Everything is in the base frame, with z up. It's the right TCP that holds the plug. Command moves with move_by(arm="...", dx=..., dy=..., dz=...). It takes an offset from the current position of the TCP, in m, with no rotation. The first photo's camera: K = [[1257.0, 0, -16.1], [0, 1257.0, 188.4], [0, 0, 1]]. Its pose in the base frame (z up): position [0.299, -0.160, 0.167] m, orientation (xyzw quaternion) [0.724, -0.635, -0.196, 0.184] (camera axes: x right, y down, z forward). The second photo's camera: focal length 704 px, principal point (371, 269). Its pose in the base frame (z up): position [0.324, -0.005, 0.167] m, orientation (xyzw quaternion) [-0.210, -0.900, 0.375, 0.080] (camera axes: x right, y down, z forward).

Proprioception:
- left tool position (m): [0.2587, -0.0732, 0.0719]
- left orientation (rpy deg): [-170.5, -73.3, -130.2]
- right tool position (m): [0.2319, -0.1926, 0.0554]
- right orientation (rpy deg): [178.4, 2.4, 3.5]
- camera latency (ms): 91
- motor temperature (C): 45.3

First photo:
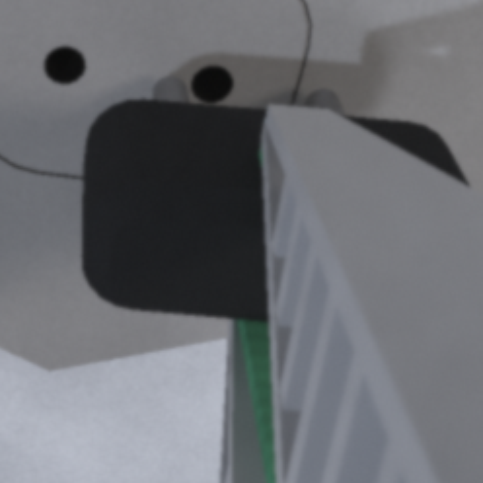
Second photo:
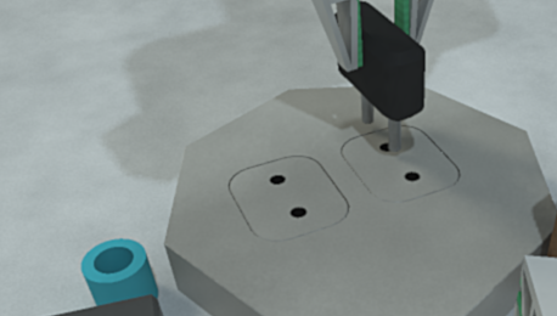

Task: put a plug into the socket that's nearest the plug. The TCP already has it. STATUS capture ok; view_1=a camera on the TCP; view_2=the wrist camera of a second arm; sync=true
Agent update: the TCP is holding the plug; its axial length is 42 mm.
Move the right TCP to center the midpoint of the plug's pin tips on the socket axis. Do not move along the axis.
move_by(arm="right", dx=-0.0003, dy=0.0134, dz=0.0000)

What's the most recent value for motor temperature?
45.3 C

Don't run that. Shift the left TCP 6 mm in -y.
move_by(arm="left", dx=0.0000, dy=-0.0060, dz=0.0000)
